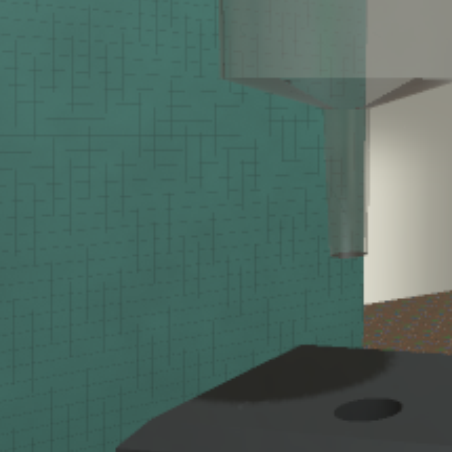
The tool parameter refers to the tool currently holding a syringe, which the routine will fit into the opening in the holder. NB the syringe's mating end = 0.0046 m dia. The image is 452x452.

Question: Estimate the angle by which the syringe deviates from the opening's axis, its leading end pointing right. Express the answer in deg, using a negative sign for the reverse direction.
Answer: 0
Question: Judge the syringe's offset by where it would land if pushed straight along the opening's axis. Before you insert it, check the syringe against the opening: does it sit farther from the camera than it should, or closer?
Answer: Farther
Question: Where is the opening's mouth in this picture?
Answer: (368, 409)
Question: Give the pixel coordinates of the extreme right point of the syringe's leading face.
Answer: (367, 253)
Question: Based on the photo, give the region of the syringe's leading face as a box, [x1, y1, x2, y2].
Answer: [330, 251, 367, 258]
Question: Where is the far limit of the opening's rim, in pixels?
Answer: (368, 398)
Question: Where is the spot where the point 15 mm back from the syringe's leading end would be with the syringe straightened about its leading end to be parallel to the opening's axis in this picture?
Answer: (346, 108)
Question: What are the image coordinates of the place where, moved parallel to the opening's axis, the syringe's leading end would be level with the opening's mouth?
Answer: (350, 400)
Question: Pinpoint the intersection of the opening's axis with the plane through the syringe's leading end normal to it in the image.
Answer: (366, 259)
